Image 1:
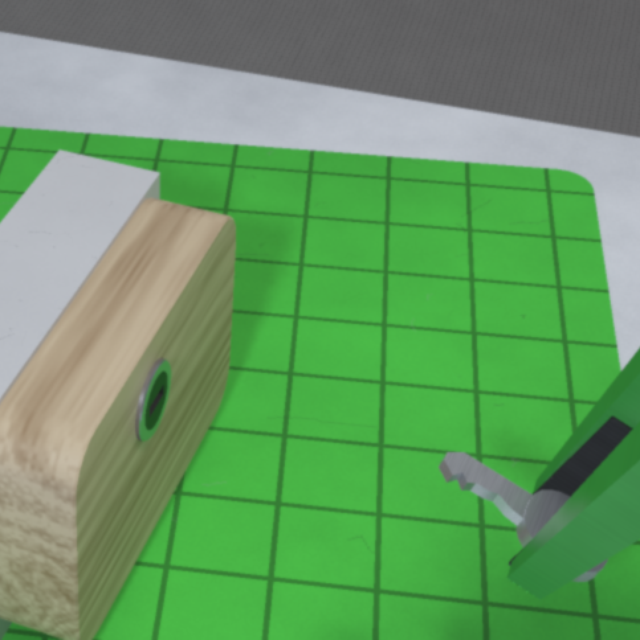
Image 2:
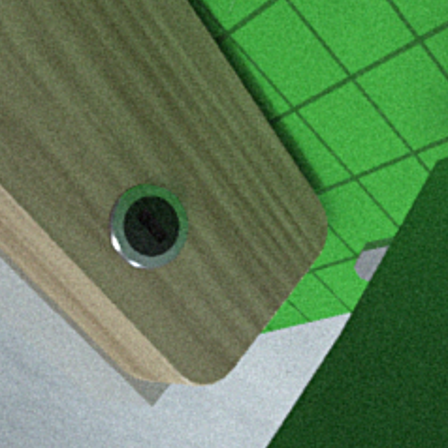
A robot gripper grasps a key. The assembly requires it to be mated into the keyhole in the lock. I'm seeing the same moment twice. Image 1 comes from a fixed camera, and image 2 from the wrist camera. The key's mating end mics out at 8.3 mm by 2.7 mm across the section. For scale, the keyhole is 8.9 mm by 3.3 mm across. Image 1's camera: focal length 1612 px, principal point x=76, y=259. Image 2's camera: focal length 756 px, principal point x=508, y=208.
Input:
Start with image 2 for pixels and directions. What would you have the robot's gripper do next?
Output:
Swing the key's tail end 10° down in the image and 18° towards the camera, pivoting on its tip. Roll it 2° counterclockwise, as seen from its tail end. Move the key 10 mm up in the image and 5 mm away from the camera. Then guide it straight in.
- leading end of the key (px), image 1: x=442, y=459
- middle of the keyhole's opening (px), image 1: x=156, y=400
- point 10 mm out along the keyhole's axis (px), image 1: x=197, y=412
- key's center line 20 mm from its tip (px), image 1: x=525, y=511
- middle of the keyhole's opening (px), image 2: x=152, y=226
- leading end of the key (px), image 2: x=358, y=267
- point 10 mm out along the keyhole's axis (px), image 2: x=179, y=224
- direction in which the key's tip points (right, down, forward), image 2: [-0.95, 0.22, 0.21]
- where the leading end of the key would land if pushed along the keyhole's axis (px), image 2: x=134, y=270
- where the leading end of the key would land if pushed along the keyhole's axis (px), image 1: x=149, y=379

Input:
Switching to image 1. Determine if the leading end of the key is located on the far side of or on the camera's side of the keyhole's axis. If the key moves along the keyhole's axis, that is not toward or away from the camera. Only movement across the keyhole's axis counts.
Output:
camera's side

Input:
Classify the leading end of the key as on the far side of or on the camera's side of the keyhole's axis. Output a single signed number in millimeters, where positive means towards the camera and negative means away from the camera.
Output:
+10
